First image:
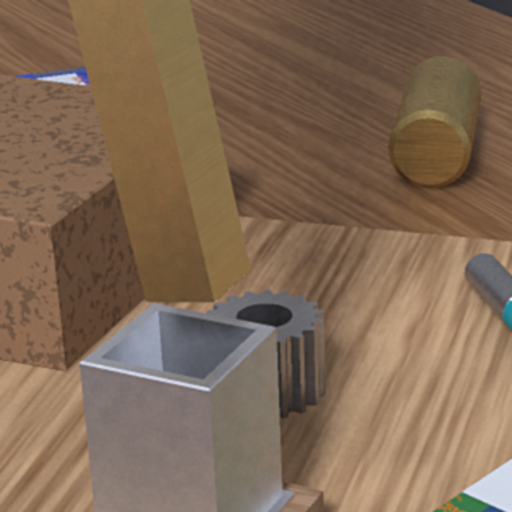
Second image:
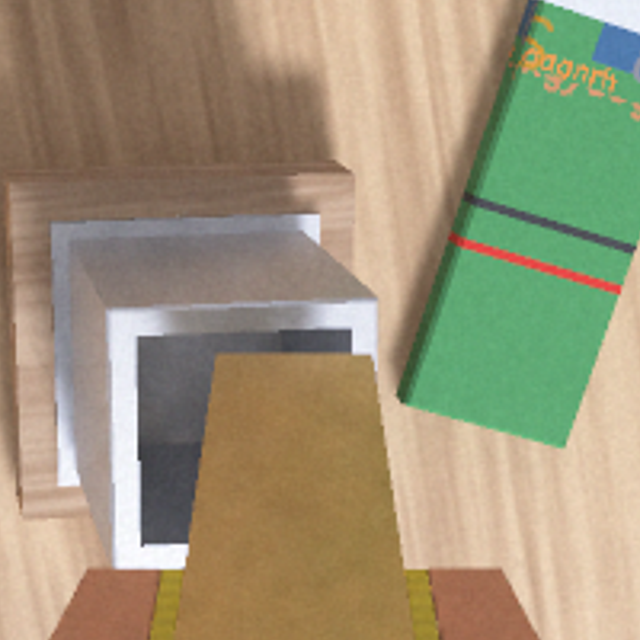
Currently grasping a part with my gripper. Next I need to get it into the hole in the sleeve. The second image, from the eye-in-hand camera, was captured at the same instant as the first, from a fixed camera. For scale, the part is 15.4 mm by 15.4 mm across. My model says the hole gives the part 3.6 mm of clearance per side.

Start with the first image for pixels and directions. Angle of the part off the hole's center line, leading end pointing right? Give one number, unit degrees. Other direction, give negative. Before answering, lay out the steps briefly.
Leading end at (199, 287)
50 mm back along its center line: (138, 37)
If it were straight, that would be at (184, 38)
The difference has a component of 45.7 px left
At about 5.54 px/mm, that's 45.7 / 5.54 = 8.2 mm
Its tail end leans asin(8.2 / 50) = 9° that way, so its leading end points right
So: 9
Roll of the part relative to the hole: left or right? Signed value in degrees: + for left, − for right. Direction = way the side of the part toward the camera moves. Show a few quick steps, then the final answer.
Across its leading end, its midline runs from (166, 287) to (233, 286)
Matched to the hole, that would run from (166, 287) to (233, 286)
So it's rolled about 0°
So: 0
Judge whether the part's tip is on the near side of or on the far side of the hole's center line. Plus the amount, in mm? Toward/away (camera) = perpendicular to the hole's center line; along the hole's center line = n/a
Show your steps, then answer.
The first image: leading end at (199, 287), hole at (179, 343)
The second image: leading end at (294, 428), hole at (245, 437)
Let g be the gap along the axis, d the offset away from the first image's camera, and s the offset to the right in the first image
s ≈ 4.5 mm
In the first image it looks 10.8 mm out along the axis: 0.89 g + 0.46 d = 10.8
In the second image it looks 1.9 mm out along the axis: 0.31 g - 0.95 d + 0.02 s = 1.9
Solving: g = 11.2 mm, d = 1.8 mm
So: Far side, 1.8 mm
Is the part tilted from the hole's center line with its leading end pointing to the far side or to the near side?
Near side
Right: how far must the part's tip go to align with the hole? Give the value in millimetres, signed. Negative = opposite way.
-4.5
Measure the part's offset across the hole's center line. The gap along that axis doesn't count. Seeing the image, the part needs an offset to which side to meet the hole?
The left
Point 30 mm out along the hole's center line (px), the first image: (170, 203)
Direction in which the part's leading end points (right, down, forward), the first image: [0.16, 0.89, 0.42]
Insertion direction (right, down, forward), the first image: [-0.02, 0.87, 0.49]
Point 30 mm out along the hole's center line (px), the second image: (300, 522)
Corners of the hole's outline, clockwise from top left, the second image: (135, 336), (351, 327), (350, 534), (140, 546)
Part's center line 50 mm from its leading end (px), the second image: (294, 596)
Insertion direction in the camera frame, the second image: [-0.19, -0.30, 0.94]
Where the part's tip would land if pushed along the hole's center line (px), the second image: (273, 400)
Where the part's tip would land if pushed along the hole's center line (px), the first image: (202, 338)
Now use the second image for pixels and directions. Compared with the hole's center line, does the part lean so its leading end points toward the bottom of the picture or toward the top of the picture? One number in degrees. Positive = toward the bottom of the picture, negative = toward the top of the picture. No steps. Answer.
0
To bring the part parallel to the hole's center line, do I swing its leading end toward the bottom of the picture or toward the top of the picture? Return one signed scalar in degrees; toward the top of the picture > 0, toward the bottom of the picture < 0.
0
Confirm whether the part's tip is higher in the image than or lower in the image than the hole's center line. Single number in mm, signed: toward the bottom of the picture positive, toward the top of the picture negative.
-3.8
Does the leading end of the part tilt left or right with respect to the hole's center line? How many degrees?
Right, 11°
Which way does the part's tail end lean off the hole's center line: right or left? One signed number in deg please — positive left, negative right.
11
